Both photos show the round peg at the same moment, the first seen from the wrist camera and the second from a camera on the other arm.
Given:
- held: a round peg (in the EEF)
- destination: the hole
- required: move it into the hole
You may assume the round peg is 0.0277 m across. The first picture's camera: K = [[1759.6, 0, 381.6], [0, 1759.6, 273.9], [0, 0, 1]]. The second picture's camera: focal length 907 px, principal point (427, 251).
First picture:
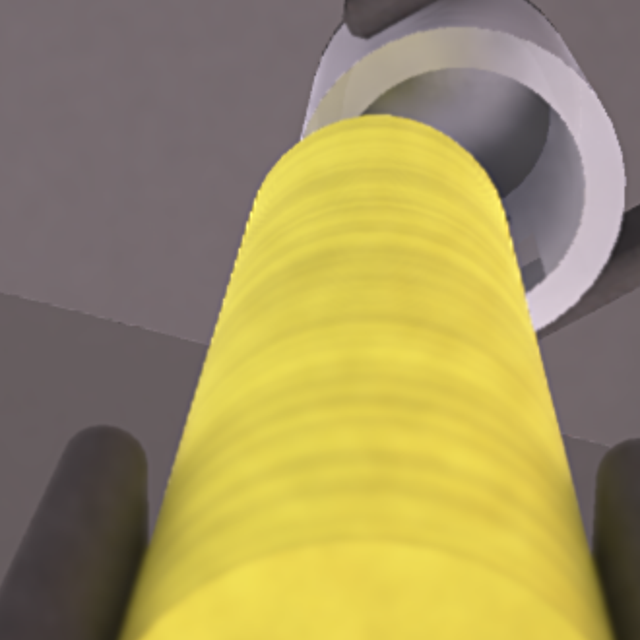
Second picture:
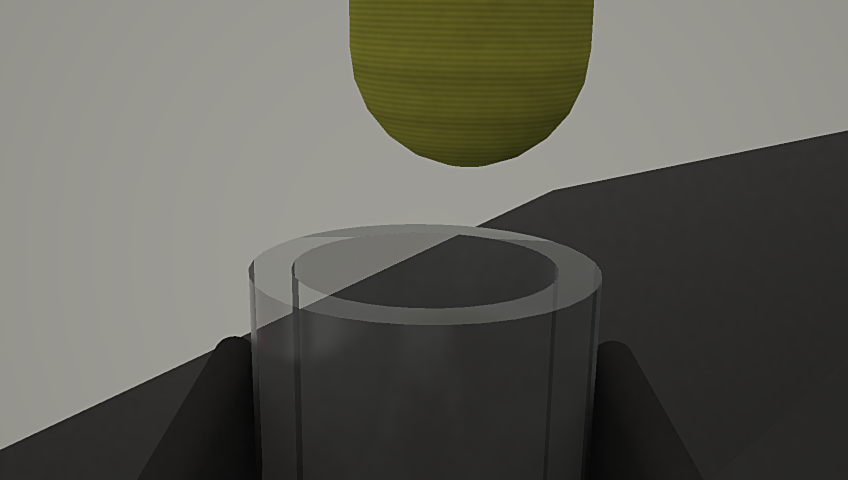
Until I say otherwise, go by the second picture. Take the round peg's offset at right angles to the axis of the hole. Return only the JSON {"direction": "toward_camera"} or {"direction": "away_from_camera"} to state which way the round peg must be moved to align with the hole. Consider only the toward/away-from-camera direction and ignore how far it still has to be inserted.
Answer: {"direction": "toward_camera"}

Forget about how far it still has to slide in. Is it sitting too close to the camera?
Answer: No

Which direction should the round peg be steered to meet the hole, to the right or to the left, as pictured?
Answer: It should be steered to the left.

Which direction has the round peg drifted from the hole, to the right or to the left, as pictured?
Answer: It has drifted to the right.
